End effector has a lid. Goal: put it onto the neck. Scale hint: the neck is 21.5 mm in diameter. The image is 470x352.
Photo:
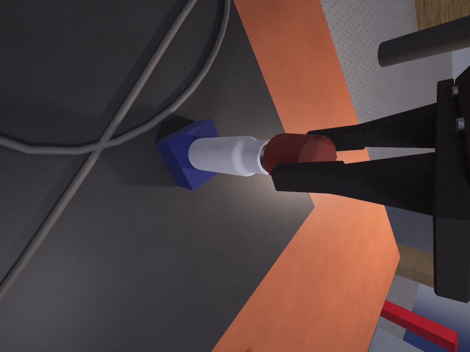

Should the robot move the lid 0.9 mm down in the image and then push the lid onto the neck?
Not yet. Tilt the lid's tail end 6° up in the image and 10° away from the camera, pivoting on its leading end. Then make that move, and push it straight on.
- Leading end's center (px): (282, 156)
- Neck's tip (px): (270, 157)
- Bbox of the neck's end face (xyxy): [258, 140, 280, 173]
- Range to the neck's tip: 14.5 cm
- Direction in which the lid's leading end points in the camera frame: [-0.48, -0.20, 0.86]
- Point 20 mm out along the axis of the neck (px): (297, 158)
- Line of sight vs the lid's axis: 41°
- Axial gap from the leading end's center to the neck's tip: 9.6 mm
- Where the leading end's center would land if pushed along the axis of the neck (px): (269, 155)
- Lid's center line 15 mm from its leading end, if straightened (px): (304, 157)
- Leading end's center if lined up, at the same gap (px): (282, 157)
